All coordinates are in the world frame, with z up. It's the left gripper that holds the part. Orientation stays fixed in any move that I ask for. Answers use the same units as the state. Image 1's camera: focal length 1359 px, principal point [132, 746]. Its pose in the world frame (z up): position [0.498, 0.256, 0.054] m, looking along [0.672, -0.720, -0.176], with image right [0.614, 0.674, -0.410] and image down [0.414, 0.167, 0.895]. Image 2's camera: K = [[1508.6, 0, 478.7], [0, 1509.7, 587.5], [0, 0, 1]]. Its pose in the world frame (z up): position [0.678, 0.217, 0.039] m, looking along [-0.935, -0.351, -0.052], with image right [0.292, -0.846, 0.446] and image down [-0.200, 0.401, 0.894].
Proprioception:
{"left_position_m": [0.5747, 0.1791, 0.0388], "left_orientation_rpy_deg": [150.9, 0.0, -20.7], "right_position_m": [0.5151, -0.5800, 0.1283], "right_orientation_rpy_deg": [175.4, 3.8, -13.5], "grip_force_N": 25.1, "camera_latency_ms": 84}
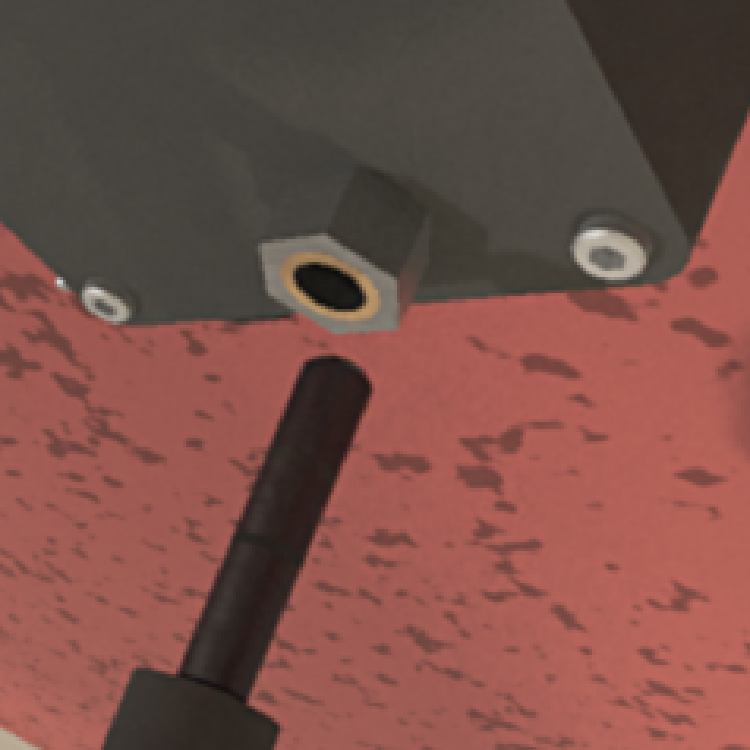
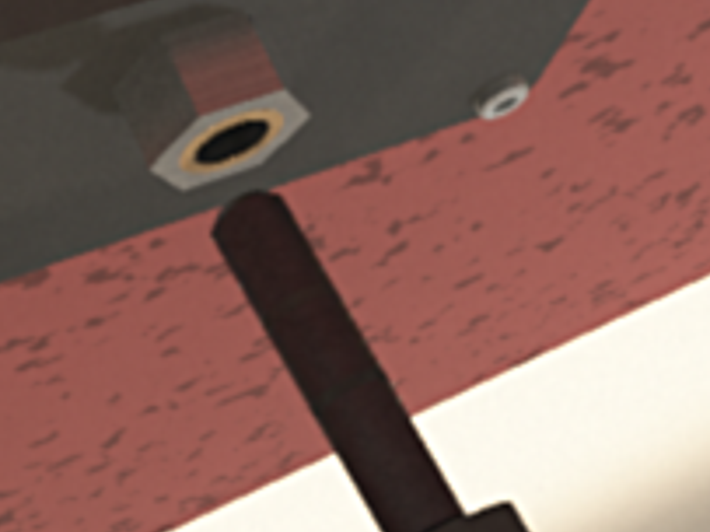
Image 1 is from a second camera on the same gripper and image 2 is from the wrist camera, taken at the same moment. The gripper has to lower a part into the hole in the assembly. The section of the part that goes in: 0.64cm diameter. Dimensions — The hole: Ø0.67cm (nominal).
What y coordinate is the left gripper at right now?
0.1791
